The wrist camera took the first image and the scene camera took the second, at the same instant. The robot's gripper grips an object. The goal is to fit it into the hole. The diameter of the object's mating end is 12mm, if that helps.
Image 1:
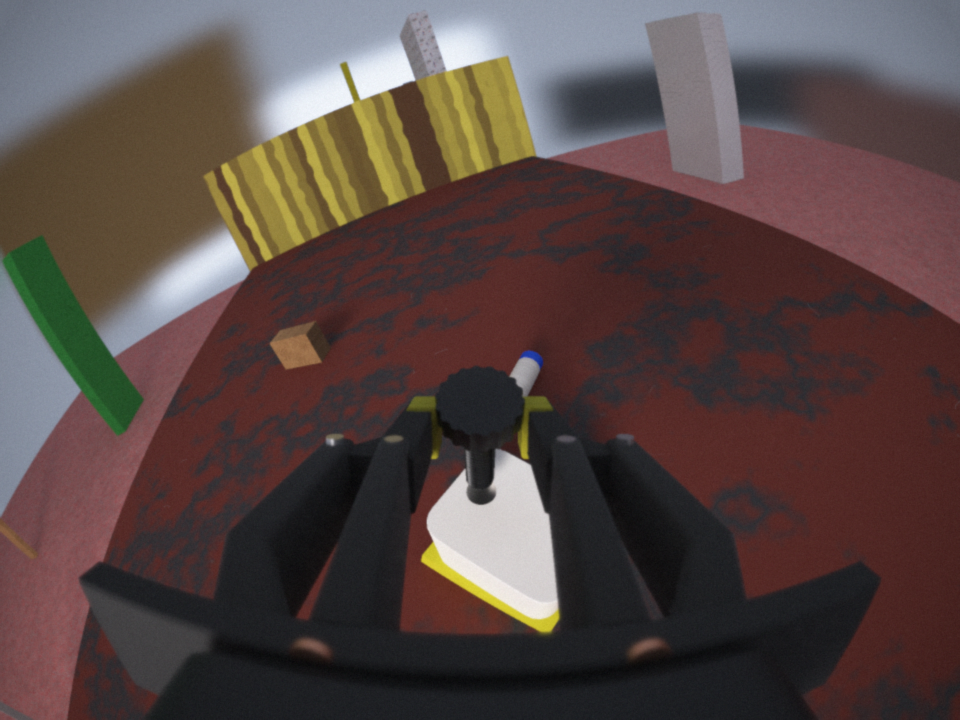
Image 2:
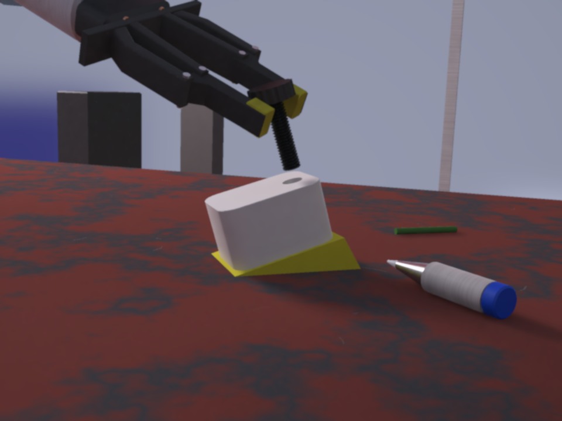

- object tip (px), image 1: (479, 478)
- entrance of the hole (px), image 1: (481, 491)
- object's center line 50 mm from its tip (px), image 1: (479, 405)
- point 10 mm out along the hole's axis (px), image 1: (480, 480)
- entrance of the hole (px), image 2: (292, 180)
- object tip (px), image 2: (291, 167)
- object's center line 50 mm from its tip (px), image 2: (270, 91)
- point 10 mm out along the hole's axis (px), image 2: (288, 165)
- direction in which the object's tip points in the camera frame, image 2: [0.26, 0.92, 0.30]
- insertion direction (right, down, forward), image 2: [0.23, 0.94, 0.26]
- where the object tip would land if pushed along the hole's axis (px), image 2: (295, 180)
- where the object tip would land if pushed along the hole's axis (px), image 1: (481, 487)
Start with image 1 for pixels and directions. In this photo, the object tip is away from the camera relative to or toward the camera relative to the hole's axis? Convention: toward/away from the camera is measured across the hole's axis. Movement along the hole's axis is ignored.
away
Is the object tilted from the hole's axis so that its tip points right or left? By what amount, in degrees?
left, 3°
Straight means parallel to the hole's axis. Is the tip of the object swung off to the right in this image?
No.
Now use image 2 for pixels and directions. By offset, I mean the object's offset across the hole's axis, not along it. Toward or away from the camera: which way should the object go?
Away from the camera
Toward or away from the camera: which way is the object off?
Toward the camera
